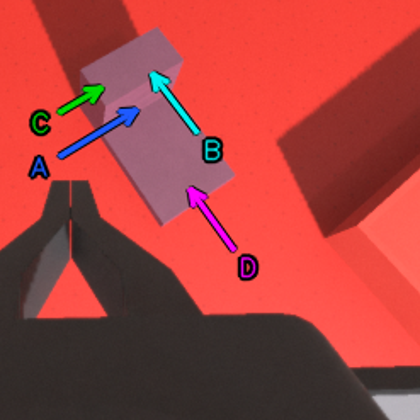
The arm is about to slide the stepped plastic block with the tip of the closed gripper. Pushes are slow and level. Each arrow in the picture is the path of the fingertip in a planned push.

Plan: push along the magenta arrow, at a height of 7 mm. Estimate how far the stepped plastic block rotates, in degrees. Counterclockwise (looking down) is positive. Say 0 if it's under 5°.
0
